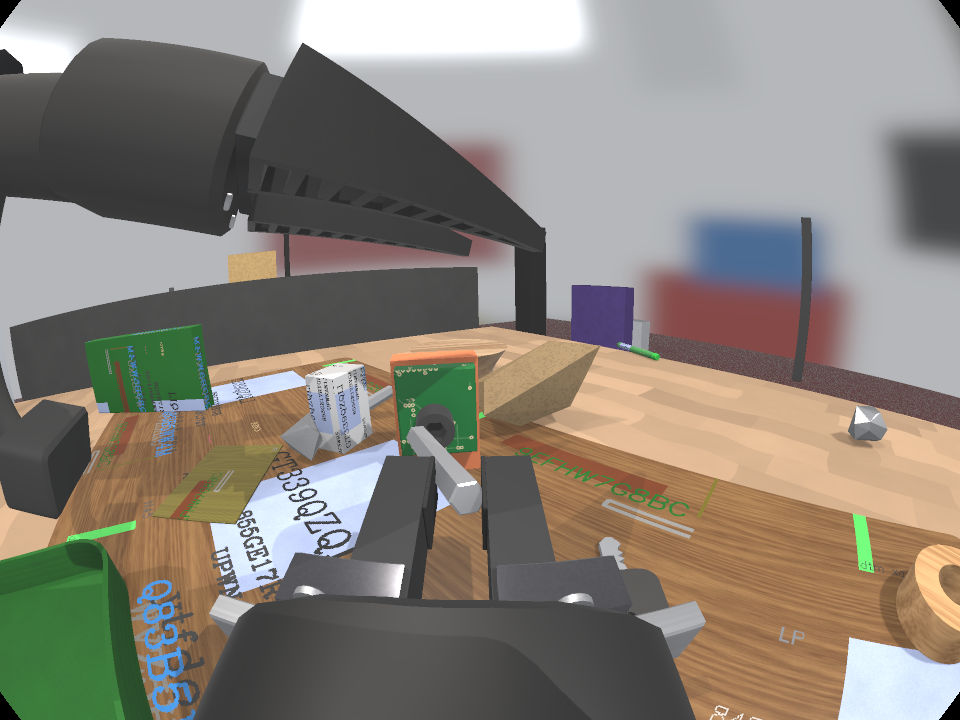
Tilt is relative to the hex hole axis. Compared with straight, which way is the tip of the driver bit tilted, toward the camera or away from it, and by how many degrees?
Away from the camera, 11°
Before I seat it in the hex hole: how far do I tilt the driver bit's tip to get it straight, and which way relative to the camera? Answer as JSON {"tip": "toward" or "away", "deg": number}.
{"tip": "toward", "deg": 11}
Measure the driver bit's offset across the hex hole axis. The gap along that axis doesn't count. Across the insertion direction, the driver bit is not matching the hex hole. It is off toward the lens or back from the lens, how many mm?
Toward the lens, 1.6 mm.
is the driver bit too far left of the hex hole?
yes
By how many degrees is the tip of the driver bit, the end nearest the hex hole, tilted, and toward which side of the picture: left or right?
12° to the left
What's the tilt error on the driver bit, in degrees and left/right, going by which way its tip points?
12° left
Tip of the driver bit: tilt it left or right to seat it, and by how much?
Right by 12°
